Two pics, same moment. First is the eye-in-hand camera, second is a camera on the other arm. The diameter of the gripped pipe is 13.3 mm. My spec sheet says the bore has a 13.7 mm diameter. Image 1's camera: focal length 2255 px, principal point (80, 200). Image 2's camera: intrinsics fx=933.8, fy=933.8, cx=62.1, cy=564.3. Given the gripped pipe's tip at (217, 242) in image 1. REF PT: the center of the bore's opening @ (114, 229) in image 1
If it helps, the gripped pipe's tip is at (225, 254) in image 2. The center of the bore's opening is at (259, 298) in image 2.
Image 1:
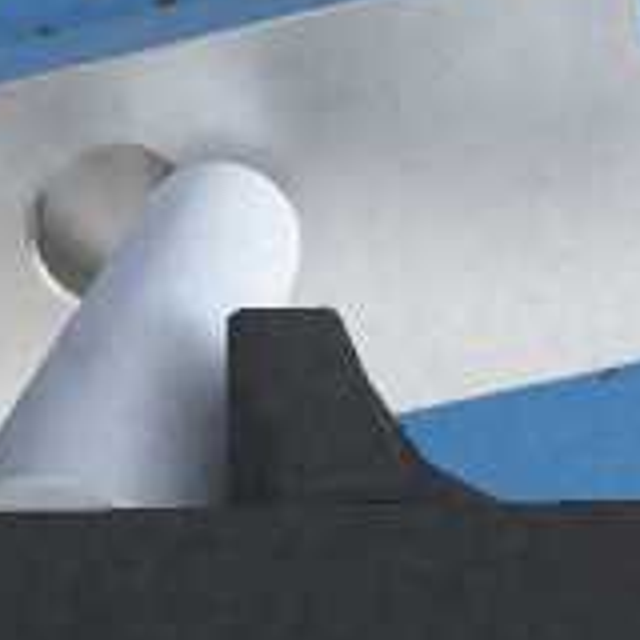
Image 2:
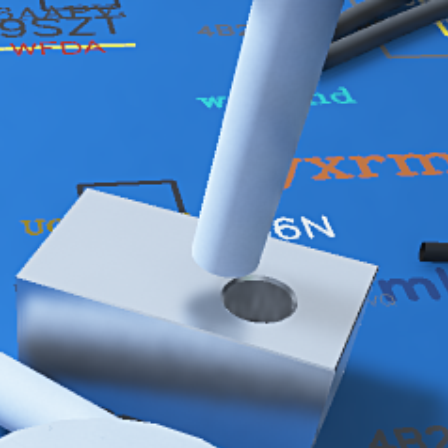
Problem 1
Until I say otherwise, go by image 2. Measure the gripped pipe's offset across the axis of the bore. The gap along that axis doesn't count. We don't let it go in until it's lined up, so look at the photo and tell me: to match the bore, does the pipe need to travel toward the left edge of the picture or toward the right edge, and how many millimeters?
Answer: Toward the right edge, 8.0 mm
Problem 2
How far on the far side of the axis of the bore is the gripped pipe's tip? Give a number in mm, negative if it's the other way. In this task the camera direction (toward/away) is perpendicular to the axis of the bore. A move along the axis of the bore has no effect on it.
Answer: 3.3
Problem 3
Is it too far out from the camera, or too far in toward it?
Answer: Too far out from the camera, 3.3 mm.
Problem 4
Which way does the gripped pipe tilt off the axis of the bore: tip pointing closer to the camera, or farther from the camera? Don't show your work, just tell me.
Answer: Farther
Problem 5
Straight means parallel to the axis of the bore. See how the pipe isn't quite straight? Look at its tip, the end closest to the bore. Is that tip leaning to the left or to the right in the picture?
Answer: Left
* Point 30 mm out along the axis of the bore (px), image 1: (93, 322)
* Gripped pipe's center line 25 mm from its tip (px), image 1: (181, 321)
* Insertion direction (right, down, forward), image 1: [0.06, -0.20, 0.98]
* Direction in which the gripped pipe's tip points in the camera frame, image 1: [0.16, -0.20, 0.97]
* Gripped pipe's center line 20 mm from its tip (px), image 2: (252, 161)
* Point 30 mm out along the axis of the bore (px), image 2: (291, 152)
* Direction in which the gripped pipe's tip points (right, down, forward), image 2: [-0.09, 0.55, 0.83]
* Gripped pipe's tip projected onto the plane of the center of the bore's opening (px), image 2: (220, 282)
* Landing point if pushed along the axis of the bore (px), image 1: (218, 226)
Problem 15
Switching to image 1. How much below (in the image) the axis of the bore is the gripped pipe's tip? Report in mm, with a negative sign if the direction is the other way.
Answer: -0.4
